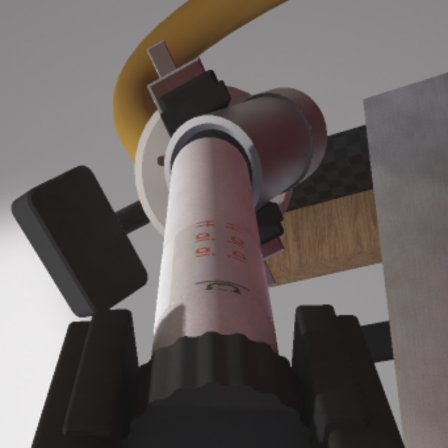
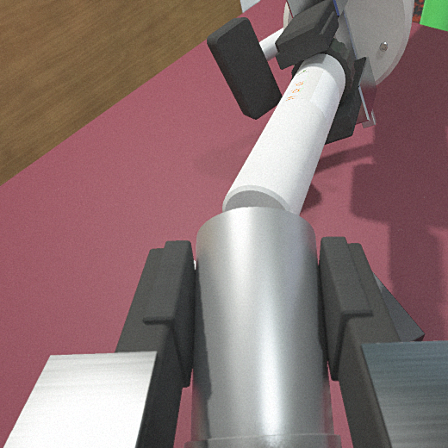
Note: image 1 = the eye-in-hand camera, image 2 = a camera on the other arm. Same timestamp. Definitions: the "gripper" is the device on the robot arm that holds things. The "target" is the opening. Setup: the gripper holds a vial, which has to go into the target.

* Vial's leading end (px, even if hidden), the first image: [210, 177]
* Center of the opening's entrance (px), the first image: [212, 174]
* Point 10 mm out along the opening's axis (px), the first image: [199, 181]
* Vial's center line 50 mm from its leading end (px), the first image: [212, 247]
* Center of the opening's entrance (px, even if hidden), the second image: [256, 242]
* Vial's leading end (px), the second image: [257, 220]
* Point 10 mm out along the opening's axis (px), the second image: [255, 214]
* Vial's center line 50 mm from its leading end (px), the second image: [292, 143]
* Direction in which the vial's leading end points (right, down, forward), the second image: [-0.25, 0.75, -0.61]
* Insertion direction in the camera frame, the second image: [0.05, 0.93, -0.35]
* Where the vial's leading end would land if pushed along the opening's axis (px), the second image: [258, 249]
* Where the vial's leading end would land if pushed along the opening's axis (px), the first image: [223, 170]
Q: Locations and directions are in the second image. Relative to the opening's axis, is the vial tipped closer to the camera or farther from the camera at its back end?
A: Farther
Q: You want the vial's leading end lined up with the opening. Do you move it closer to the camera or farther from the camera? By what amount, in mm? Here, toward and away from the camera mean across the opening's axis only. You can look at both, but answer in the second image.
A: Closer, 4.4 mm
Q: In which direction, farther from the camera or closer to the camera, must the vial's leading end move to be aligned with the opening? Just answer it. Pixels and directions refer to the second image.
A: Closer
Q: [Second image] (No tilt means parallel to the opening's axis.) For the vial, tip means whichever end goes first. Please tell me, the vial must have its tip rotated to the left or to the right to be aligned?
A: To the right.
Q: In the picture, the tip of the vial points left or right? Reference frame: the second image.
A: left
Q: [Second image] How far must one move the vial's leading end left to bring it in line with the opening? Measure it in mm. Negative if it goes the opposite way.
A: 0.5
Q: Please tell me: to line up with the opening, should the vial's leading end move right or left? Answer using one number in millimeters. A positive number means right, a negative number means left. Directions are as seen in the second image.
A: -0.5
